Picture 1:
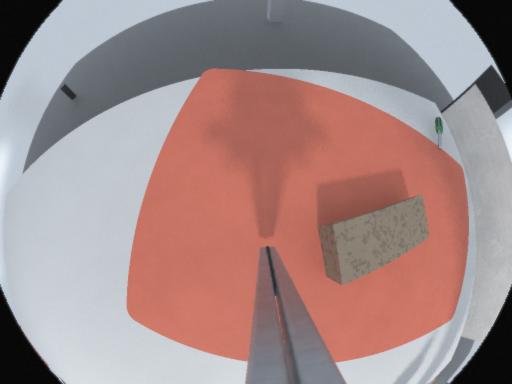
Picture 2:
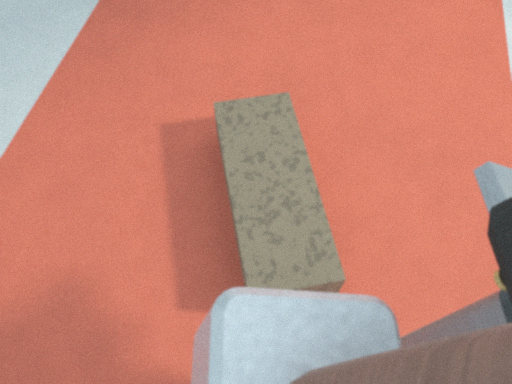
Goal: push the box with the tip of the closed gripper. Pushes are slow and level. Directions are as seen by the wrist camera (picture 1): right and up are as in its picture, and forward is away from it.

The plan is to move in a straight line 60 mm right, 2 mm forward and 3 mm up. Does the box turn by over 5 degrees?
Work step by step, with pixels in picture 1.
The push goes from (267, 250) to (338, 241).
In picture 1, it goes mostly right.
The center of mass is at (383, 233).
The push's line passes through the center of mass.
Pushing right, through the center of mass, slides it with almost no turn.
Answer: No
